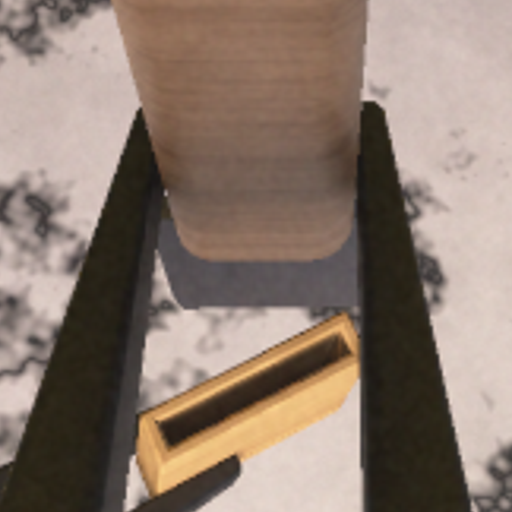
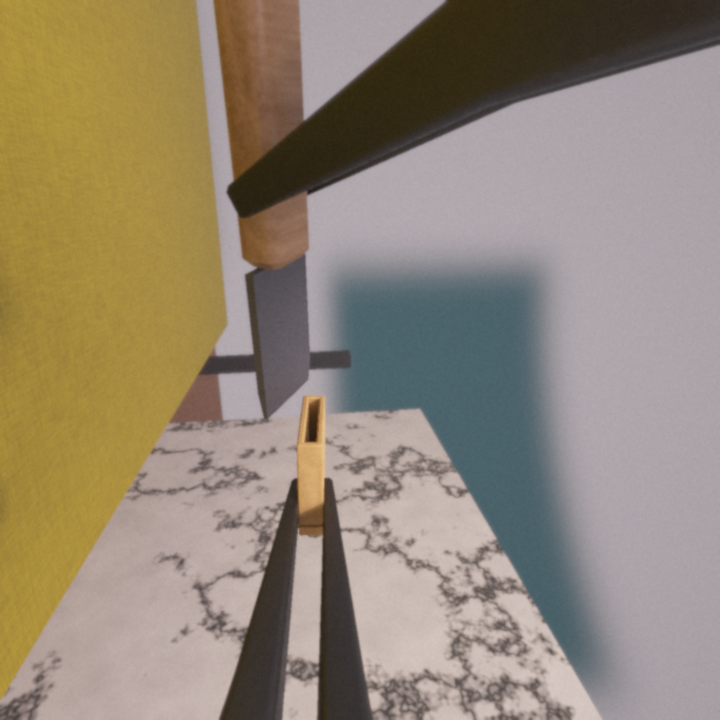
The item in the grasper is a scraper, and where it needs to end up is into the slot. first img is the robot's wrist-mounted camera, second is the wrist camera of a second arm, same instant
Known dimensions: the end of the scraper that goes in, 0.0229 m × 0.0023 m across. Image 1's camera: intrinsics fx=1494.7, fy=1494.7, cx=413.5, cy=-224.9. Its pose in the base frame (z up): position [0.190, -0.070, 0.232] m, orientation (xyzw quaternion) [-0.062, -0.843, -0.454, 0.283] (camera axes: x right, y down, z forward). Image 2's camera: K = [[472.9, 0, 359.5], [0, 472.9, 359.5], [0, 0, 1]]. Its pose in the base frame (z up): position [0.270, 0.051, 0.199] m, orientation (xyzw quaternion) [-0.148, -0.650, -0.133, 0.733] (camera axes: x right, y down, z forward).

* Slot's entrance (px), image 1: (257, 385)
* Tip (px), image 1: (275, 303)
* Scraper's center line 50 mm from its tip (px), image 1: (262, 173)
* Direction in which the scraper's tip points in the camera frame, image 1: [-0.05, 0.54, 0.84]
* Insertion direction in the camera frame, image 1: [-0.17, 0.56, 0.81]
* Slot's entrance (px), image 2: (312, 417)
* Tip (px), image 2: (287, 398)
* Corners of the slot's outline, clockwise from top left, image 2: (308, 397), (319, 397), (316, 441), (303, 441)
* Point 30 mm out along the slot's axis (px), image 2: (311, 312)
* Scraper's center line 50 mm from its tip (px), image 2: (273, 215)
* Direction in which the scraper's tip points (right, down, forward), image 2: [-0.01, 0.87, 0.49]
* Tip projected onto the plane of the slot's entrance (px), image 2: (287, 408)
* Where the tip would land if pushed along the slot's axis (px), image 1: (272, 310)

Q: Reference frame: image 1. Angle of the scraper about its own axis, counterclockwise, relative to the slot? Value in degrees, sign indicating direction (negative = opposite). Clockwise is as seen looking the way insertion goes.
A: -27

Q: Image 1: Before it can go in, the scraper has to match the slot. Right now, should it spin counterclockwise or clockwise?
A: counterclockwise

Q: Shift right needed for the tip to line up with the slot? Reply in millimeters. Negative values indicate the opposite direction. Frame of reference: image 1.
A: -1

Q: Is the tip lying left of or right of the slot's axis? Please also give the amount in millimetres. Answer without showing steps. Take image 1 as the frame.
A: Right, 1 mm

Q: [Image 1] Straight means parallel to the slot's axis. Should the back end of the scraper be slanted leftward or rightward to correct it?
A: It should be slanted rightward.

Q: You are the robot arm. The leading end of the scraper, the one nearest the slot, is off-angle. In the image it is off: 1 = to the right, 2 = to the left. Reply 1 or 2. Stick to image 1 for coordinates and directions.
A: 1

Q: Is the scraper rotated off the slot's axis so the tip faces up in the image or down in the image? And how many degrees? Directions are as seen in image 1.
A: Up, 2°

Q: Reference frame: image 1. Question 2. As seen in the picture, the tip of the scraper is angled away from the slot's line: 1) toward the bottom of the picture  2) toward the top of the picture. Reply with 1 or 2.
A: 2

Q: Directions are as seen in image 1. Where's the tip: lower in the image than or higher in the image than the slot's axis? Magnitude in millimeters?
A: Higher, 9 mm

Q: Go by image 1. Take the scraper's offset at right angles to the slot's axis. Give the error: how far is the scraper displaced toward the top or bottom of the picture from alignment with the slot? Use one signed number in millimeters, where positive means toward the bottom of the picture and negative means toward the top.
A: -9 mm

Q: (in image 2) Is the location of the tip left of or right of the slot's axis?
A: Left

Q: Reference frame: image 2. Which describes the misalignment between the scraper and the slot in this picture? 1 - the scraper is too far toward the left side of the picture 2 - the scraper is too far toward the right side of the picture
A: 1
